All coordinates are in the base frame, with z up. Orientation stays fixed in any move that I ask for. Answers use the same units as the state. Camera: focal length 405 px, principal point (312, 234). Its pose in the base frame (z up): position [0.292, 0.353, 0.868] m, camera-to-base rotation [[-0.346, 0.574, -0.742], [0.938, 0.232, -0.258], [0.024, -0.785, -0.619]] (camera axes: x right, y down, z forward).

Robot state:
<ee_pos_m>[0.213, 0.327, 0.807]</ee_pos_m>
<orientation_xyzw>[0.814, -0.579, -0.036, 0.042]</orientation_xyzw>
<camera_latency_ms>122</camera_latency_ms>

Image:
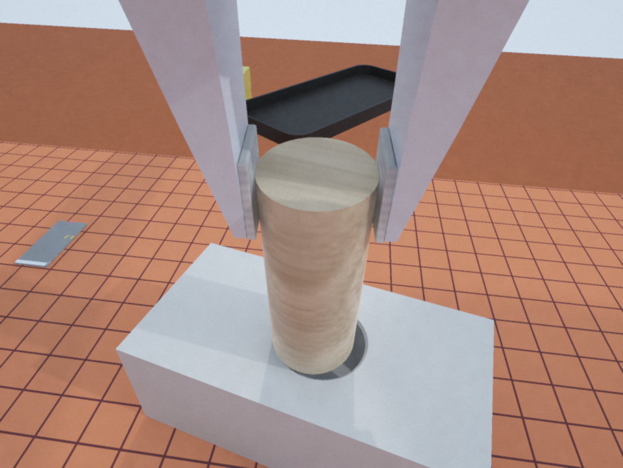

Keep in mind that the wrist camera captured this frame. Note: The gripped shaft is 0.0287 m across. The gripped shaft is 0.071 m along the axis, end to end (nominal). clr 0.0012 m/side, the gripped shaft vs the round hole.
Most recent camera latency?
122 ms
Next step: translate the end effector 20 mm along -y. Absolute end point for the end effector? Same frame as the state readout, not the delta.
[0.213, 0.307, 0.807]
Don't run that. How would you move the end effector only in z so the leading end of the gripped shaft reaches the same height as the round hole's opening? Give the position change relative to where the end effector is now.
[0.000, 0.000, -0.002]
